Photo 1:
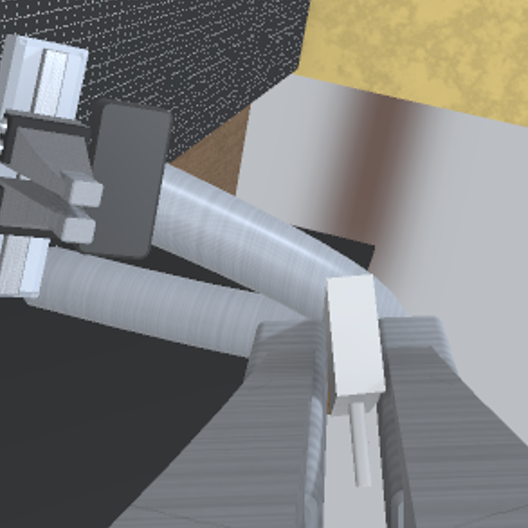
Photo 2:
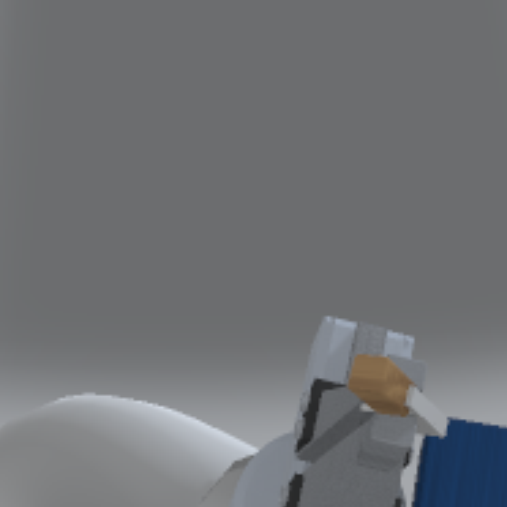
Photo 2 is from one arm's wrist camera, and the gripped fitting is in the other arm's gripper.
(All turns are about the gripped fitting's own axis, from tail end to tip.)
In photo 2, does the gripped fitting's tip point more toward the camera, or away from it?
Toward

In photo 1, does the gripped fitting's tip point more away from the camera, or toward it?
Away

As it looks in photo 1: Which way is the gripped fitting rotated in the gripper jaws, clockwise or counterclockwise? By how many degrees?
Counterclockwise, 4.3°

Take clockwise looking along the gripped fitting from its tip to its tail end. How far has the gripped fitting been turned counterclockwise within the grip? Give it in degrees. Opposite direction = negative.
-4.3
